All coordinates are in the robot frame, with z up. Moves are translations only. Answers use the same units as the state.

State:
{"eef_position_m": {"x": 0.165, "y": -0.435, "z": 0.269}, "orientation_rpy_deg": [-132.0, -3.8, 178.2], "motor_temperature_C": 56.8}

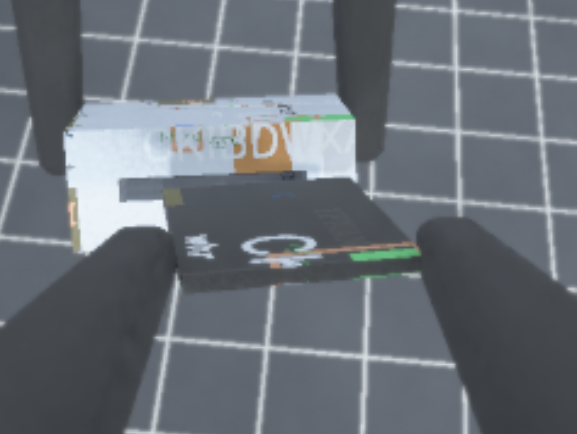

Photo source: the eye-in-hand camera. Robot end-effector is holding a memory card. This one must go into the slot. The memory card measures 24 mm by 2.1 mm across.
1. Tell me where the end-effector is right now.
{"x": 0.165, "y": -0.435, "z": 0.269}
